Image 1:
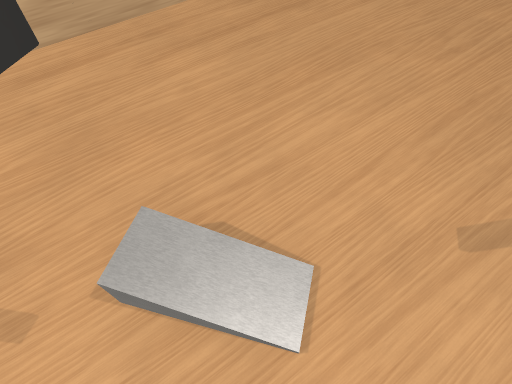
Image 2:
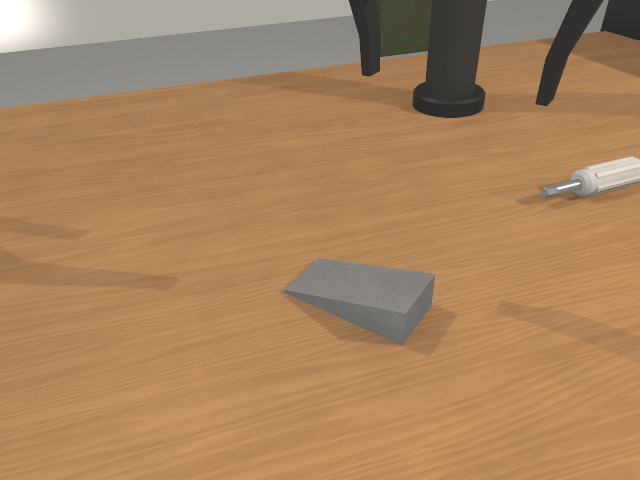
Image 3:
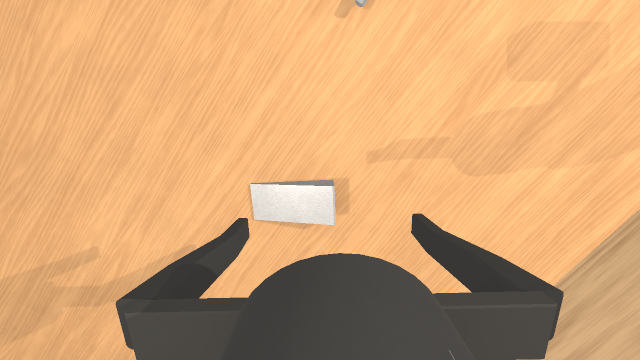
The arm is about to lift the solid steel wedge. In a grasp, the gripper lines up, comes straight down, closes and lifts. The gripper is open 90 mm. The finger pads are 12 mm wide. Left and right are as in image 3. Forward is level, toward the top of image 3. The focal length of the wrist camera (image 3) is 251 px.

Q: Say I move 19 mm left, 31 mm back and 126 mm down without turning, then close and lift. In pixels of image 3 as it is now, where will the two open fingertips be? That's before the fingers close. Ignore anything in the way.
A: [266, 204] and [350, 202]

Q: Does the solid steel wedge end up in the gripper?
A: No
